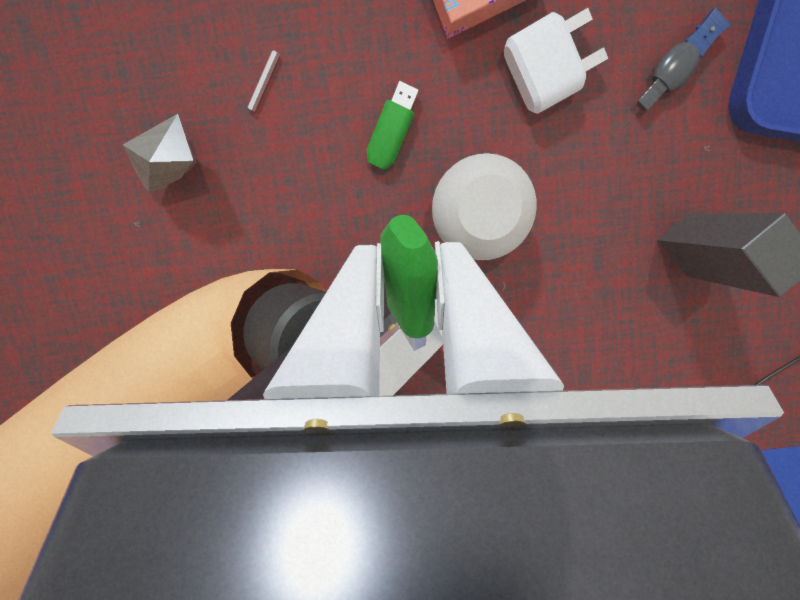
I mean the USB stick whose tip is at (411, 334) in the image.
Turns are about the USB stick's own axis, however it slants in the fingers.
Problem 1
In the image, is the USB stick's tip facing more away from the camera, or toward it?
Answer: away
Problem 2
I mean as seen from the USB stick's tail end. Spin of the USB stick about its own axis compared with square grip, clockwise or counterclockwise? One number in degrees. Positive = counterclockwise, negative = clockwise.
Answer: 28
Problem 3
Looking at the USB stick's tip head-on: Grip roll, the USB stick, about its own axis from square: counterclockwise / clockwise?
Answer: clockwise
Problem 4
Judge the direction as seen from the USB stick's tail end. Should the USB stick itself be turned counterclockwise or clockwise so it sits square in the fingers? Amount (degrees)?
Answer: clockwise, 28 degrees
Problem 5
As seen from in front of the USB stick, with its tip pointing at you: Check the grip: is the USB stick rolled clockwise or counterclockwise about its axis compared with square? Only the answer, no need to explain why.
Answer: clockwise
